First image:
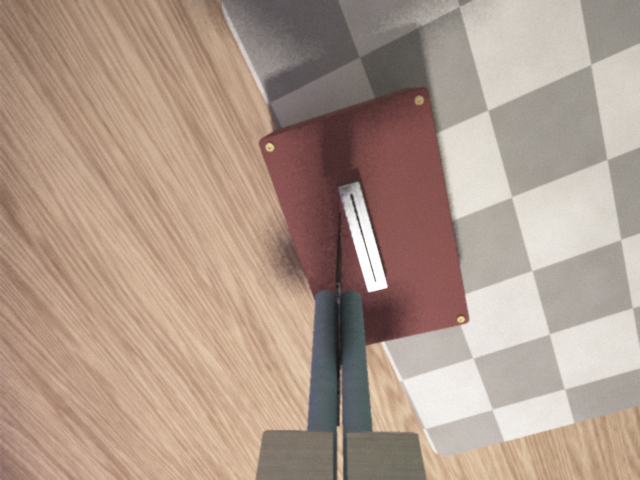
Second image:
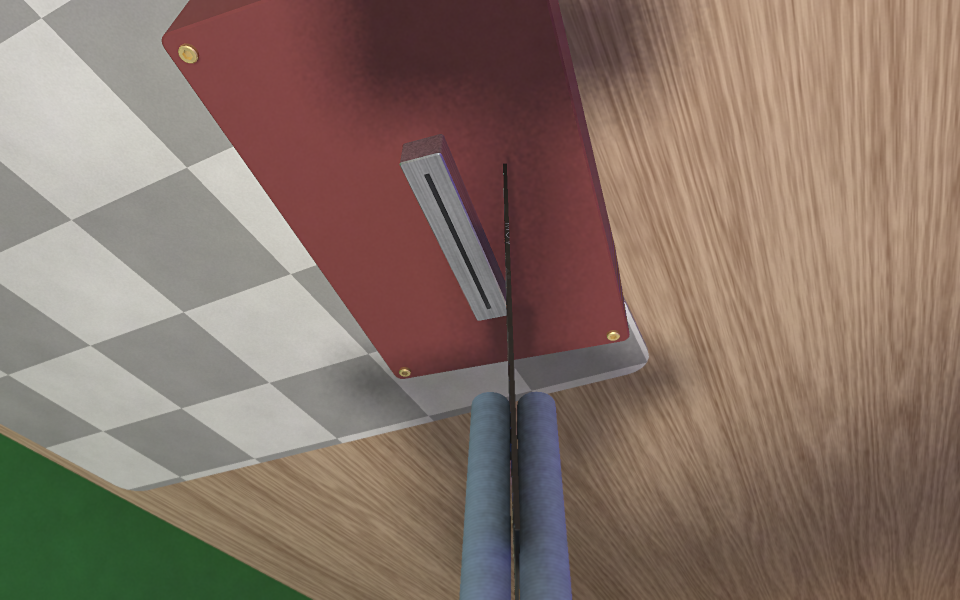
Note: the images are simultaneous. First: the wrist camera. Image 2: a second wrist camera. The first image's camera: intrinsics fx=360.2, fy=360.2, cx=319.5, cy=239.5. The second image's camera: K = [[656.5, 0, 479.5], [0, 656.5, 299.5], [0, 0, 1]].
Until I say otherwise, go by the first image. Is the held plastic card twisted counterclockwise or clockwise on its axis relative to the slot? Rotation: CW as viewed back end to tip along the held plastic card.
Clockwise
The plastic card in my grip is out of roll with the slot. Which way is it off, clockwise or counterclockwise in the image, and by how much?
Clockwise, by 15.4°.
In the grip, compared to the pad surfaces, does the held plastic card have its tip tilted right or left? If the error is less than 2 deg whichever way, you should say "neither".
neither
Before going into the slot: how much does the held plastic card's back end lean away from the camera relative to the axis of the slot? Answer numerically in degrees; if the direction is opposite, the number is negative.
-4.8
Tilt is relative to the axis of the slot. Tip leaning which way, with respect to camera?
Away from the camera.
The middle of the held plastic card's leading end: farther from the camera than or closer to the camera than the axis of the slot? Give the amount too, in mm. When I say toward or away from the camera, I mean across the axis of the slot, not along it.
Farther, 7.7 mm
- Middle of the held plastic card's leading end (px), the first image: (340, 261)
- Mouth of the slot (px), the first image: (364, 240)
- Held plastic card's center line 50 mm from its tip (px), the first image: (339, 304)
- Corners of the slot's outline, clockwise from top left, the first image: (350, 195), (352, 194), (376, 281), (374, 281)
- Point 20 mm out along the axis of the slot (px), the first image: (367, 255)
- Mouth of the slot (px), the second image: (461, 248)
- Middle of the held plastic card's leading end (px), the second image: (506, 240)
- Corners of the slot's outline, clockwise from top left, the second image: (424, 177), (430, 175), (490, 306), (486, 307)
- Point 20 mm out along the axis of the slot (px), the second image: (457, 299)
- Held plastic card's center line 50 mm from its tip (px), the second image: (511, 407)
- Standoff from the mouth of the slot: 7.0 mm
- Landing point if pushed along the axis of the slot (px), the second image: (506, 223)
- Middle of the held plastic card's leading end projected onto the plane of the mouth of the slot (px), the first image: (340, 255)
